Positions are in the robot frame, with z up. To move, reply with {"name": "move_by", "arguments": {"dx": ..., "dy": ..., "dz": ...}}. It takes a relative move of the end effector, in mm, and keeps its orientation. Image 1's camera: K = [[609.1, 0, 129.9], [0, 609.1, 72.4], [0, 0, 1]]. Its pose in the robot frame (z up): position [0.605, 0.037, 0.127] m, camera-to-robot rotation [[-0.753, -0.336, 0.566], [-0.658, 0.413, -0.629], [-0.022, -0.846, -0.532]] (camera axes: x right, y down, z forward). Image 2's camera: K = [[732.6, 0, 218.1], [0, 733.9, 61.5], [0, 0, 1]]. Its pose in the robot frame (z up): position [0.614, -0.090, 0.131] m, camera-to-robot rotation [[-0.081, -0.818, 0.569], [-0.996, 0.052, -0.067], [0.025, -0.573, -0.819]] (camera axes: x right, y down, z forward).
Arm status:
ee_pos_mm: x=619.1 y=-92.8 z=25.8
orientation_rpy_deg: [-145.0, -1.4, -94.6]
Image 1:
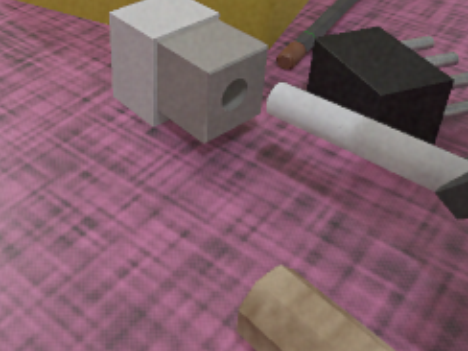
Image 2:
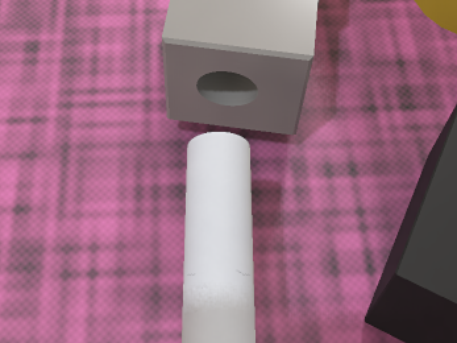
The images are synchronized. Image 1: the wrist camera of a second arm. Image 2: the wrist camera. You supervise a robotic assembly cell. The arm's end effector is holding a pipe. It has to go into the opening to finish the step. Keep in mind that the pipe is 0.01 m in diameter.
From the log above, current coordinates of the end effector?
x=619.1 y=-92.8 z=25.8
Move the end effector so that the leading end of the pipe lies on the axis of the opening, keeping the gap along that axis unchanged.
{"name": "move_by", "arguments": {"dx": 0.1, "dy": 0.4, "dz": -7.0}}
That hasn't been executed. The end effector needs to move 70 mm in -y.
{"name": "move_by", "arguments": {"dx": 0.0, "dy": -70.0, "dz": 0.0}}
